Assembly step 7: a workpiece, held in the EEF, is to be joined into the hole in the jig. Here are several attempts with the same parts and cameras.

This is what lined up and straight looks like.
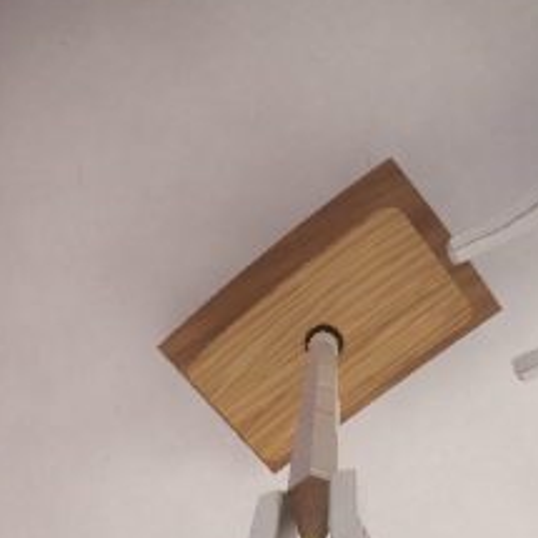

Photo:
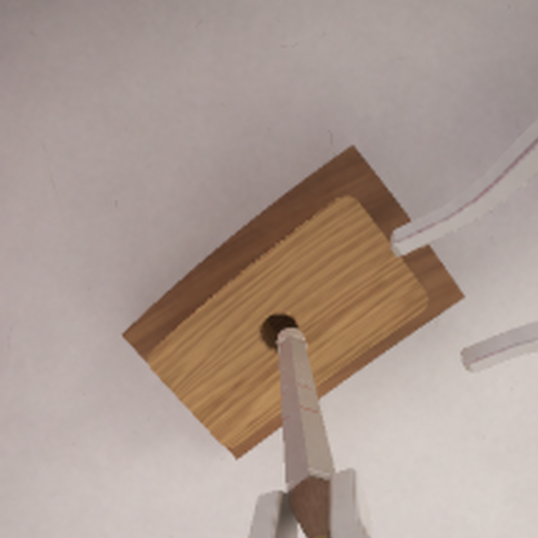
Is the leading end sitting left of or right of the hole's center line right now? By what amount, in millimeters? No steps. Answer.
Right, 4.7 mm
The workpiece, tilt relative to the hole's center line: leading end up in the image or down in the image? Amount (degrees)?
Down, 1°
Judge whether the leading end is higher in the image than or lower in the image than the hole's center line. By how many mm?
Lower, 2.0 mm

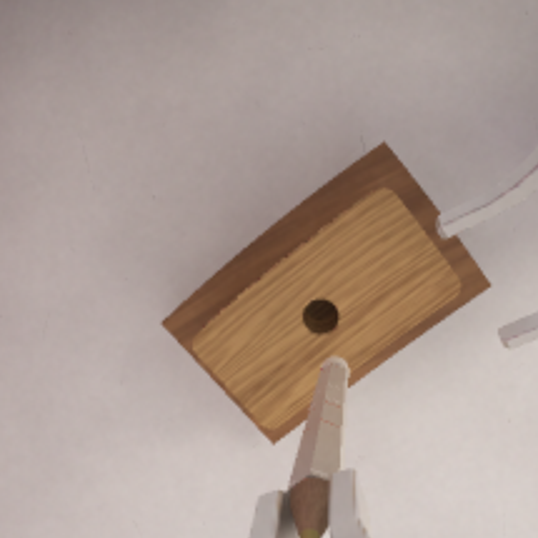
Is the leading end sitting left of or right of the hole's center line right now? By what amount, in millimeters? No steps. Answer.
Right, 5.6 mm
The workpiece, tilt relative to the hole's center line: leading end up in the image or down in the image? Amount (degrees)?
Down, 6°
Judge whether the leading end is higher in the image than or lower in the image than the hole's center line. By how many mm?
Lower, 17.3 mm
